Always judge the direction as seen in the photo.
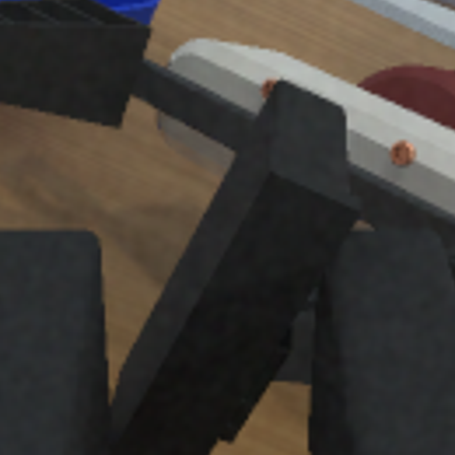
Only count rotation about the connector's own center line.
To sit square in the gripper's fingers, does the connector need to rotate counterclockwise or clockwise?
counterclockwise
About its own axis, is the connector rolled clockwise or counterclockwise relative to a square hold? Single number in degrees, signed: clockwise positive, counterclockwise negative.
24
